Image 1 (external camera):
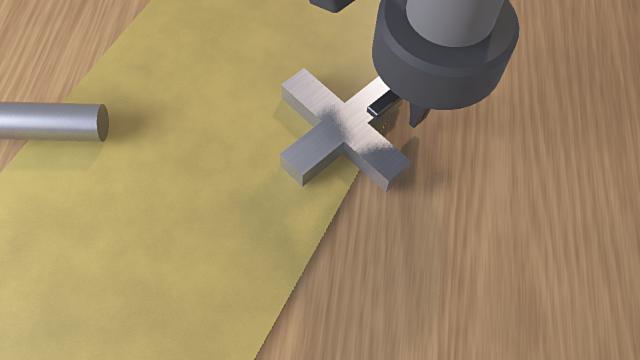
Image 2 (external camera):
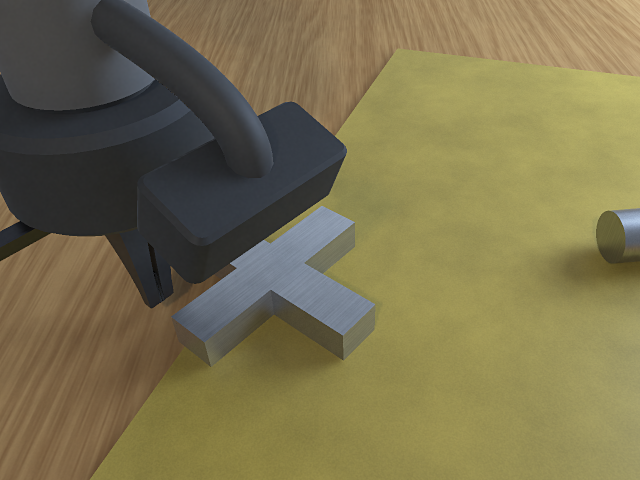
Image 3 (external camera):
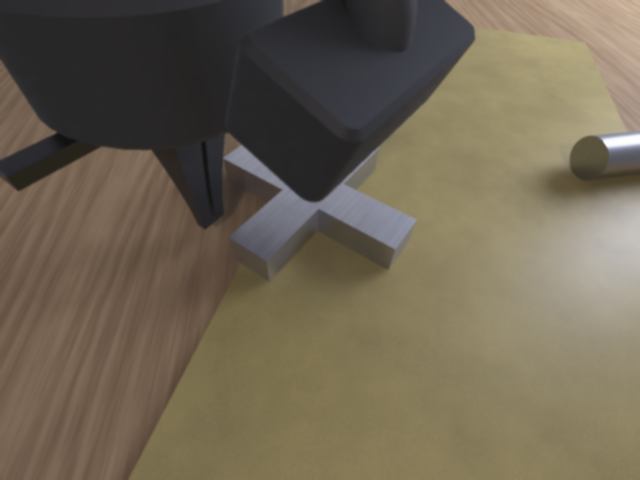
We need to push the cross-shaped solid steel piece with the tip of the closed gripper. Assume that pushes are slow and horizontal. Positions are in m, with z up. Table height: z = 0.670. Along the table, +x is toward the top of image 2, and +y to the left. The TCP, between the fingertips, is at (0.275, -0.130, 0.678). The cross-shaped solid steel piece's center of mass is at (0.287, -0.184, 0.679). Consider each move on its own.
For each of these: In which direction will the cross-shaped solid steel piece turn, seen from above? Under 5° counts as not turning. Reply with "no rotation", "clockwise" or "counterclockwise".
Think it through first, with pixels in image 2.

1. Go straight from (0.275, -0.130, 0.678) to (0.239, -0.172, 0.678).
Center of mass: (272, 278)
Path: (160, 299) to (236, 357)
Looking along the push, its line passes 0.045 m right of the center of mass.
Pushing on the right turns it counterclockwise.
Answer: counterclockwise

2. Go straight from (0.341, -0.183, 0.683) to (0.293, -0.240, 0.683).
Center of mass: (272, 278)
Path: (274, 206) to (382, 261)
Looking along the push, its line passes 0.040 m left of the center of mass.
Pushing on the left turns it clockwise.
Answer: clockwise
